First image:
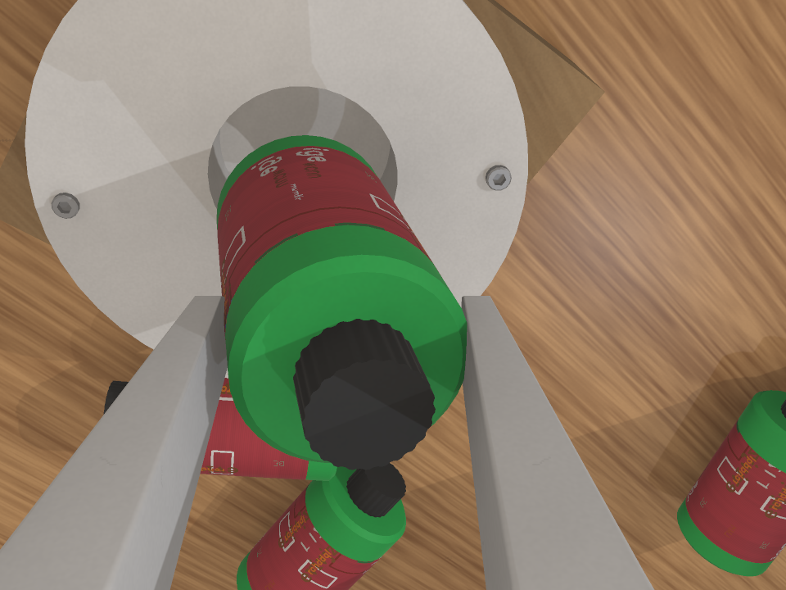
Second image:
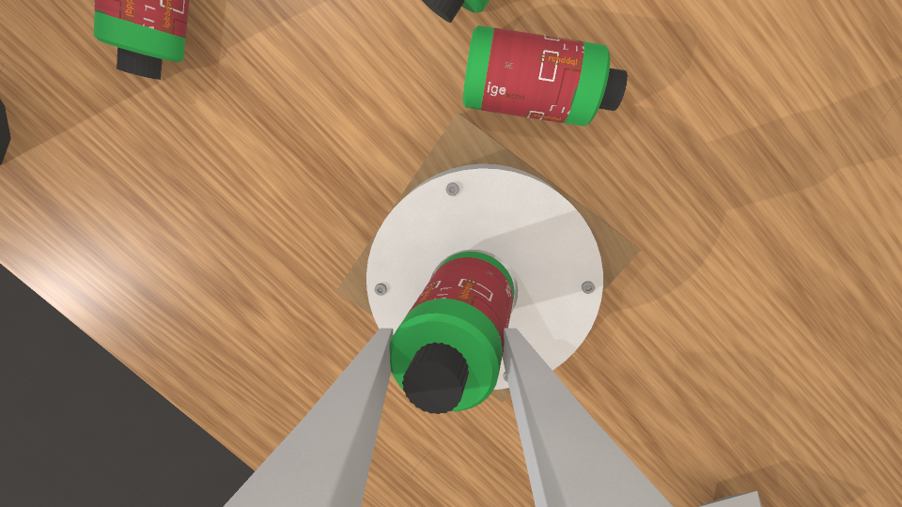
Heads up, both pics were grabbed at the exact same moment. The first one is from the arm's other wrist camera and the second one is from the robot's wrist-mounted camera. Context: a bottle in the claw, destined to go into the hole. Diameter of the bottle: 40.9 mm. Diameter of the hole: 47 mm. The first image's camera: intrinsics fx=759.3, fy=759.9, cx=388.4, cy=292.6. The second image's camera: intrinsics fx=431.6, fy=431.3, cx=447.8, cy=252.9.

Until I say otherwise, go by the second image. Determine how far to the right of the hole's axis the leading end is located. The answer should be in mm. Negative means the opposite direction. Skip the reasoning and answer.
0.3

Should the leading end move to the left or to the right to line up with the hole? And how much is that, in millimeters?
0.3 mm left

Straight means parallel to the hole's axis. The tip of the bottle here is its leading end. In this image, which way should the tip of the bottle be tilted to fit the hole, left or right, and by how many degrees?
Left, 9 degrees

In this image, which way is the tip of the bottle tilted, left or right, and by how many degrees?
Right, 9 degrees

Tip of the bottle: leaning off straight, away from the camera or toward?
Toward

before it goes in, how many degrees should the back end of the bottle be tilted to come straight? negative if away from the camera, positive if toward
+3°

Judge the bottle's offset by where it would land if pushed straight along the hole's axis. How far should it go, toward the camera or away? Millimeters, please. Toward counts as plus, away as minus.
-5.6 mm

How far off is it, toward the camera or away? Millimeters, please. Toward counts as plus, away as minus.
+5.6 mm
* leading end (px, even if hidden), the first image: (302, 215)
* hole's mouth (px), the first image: (303, 179)
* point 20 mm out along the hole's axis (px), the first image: (301, 214)
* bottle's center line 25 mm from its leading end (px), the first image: (317, 259)
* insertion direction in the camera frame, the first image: [-0.07, -0.52, 0.85]
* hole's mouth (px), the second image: (472, 292)
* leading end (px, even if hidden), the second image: (473, 288)
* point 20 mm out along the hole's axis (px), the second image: (472, 307)
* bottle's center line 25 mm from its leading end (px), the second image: (464, 311)
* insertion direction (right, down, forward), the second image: [0.07, -0.28, 0.96]
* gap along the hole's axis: 8.8 mm
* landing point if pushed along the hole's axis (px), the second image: (473, 282)
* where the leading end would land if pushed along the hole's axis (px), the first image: (303, 200)

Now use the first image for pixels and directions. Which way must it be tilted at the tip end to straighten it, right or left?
right

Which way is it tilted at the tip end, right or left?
left
